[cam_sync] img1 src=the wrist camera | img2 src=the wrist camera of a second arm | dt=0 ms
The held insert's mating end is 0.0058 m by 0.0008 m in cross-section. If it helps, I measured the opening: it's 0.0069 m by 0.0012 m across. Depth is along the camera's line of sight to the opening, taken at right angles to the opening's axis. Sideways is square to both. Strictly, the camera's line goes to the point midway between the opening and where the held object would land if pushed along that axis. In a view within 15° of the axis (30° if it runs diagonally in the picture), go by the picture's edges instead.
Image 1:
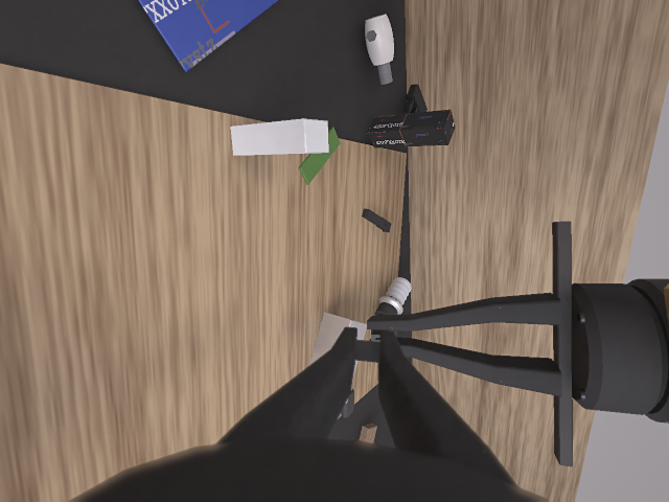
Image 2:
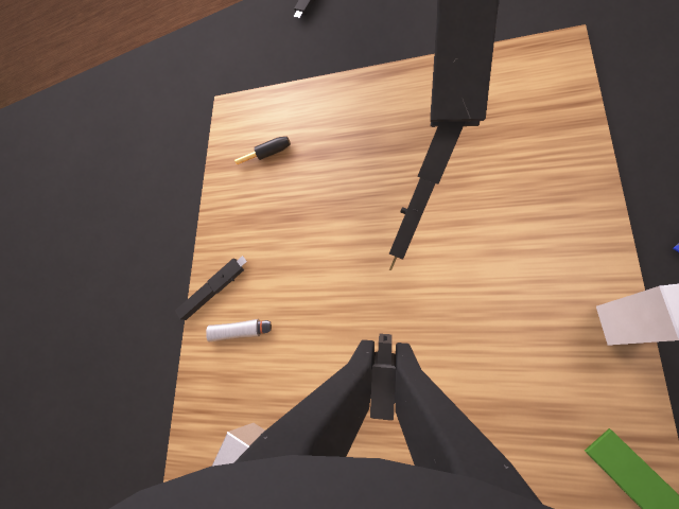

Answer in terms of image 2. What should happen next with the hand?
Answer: Swing the held insert's tail end 19° left and 12° away from the camera, pivoting on its tip. Roll it 4° counterclockwise, as seen from its tail end. Move the held insert 0.0008 m left and 0.0020 m toward the camera. Then guide it straight in.
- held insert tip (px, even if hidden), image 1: (368, 350)
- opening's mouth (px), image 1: (380, 338)
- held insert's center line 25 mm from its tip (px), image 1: (367, 350)
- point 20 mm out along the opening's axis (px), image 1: (373, 351)
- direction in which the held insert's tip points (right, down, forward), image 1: [0.10, 0.27, 0.96]
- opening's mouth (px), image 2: (385, 338)
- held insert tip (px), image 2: (391, 268)
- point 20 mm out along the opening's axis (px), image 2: (388, 276)
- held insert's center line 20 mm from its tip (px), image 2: (415, 211)
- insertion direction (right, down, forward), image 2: [-0.04, 1.00, 0.06]
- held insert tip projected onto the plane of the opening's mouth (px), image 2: (387, 336)
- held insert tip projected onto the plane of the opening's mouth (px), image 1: (376, 337)

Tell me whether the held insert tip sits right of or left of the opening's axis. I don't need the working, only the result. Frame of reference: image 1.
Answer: left

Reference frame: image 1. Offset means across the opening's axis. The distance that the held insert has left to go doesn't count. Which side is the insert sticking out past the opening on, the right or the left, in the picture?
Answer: left

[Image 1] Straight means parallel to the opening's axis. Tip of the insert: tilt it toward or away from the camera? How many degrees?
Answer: Toward, 22°

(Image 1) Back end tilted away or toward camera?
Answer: toward
